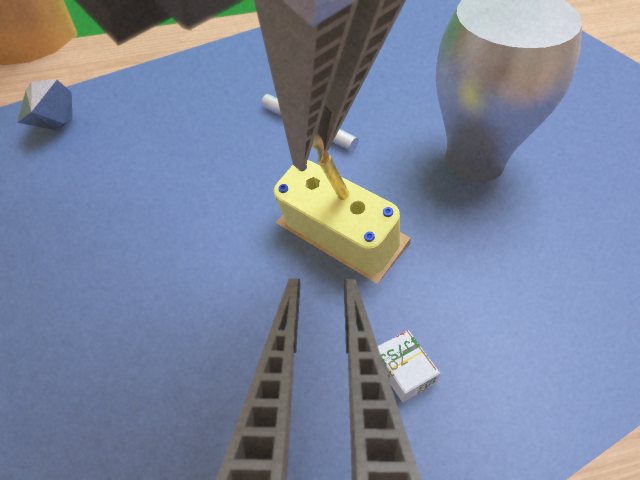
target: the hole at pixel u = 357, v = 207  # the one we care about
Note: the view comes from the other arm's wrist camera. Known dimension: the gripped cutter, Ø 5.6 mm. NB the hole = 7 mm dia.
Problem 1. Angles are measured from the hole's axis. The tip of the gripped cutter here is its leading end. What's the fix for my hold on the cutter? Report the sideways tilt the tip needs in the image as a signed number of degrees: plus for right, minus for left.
-8°
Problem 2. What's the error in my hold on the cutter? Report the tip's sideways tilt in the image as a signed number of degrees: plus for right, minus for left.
8°
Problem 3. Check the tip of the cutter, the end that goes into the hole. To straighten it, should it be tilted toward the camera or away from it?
Toward the camera
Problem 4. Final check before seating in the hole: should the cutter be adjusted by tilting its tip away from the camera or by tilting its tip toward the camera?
It should be adjusted by tilting its tip 6° toward the camera.
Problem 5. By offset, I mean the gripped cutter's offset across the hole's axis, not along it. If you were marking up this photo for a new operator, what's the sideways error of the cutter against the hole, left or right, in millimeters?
Left, 5.1 mm
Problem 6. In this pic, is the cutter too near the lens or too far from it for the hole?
Too far
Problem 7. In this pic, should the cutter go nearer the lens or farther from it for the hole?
Nearer
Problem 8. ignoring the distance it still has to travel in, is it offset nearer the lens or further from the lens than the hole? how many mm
further from the lens, 7.6 mm
